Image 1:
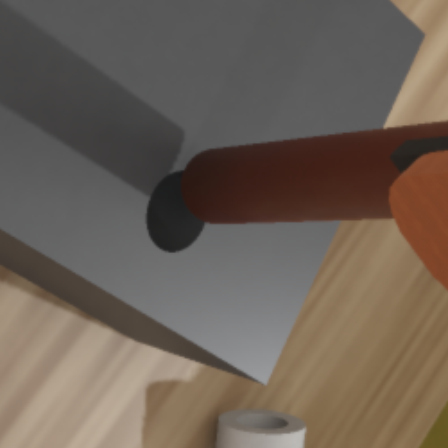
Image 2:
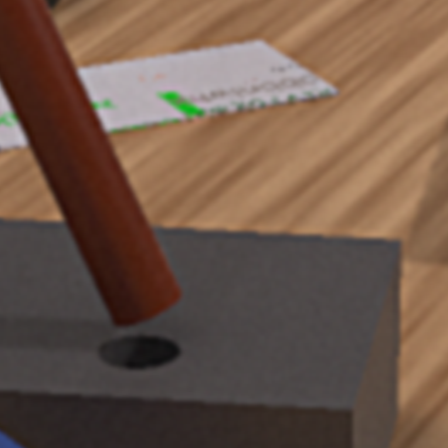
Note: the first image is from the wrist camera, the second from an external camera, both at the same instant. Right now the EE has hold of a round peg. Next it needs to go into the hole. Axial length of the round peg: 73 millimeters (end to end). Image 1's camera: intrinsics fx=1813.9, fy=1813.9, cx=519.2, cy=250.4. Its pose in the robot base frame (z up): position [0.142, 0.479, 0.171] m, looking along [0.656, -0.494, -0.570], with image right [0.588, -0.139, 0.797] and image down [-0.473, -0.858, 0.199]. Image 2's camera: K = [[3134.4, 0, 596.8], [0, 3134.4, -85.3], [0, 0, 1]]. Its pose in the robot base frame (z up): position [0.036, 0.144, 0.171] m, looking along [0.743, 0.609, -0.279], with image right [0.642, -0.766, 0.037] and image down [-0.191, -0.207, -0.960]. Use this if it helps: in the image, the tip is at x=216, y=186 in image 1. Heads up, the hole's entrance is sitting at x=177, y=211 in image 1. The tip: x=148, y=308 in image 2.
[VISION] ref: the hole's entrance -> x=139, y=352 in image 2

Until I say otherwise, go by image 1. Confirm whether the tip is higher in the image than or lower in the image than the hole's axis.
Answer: Higher
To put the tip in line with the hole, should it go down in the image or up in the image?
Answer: Down
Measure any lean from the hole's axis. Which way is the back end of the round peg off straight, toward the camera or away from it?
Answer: Toward the camera, by 24°.
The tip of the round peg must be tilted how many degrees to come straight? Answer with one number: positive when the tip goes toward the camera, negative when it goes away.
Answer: +24°
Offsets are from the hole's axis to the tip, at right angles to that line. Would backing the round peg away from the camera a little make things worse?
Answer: Yes
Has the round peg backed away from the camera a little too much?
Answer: Yes
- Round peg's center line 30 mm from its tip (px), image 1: x=339, y=177
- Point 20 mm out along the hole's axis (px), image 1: x=308, y=247
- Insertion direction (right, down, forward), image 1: [-0.80, -0.20, 0.57]
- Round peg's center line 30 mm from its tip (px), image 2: x=36, y=73
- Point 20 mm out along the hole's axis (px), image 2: x=138, y=185
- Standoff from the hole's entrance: 3.6 mm
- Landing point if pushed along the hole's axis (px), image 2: x=148, y=337
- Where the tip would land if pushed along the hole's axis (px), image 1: x=194, y=180
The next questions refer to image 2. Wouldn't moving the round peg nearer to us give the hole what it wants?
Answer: Yes
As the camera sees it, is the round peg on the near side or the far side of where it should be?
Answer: the far side
